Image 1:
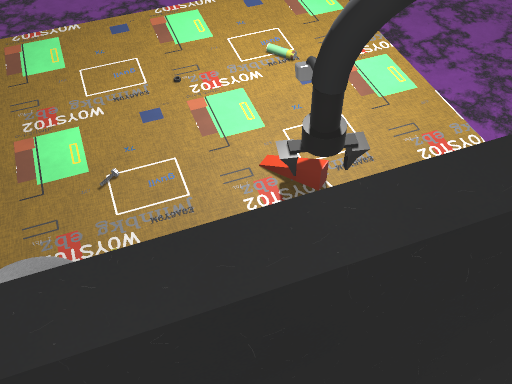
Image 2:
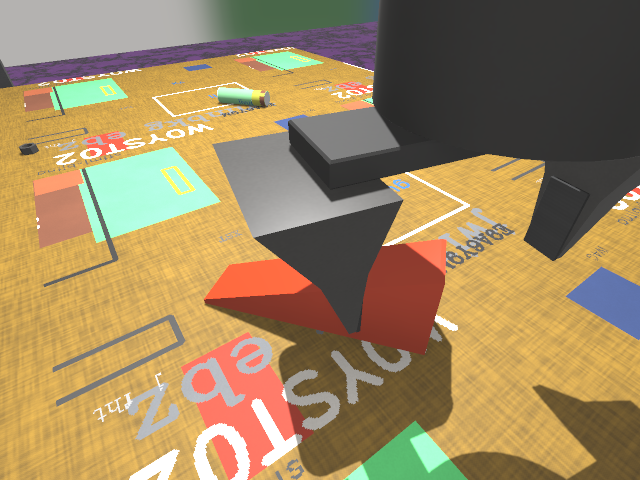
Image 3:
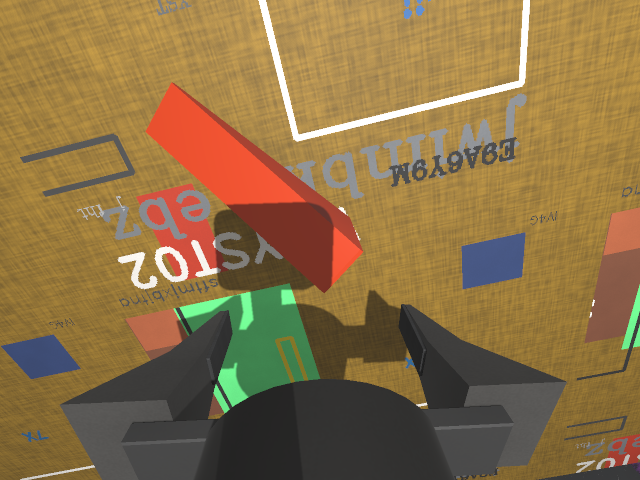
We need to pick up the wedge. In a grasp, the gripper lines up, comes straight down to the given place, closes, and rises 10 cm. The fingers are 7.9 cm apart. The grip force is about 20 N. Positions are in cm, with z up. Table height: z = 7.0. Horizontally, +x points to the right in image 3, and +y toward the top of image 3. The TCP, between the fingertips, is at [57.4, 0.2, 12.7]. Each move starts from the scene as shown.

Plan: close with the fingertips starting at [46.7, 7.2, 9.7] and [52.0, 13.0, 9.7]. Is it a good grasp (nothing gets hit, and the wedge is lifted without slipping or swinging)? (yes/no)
no

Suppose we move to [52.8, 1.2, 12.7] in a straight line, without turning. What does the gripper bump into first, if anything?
Nothing

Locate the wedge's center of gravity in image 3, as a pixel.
[278, 203]
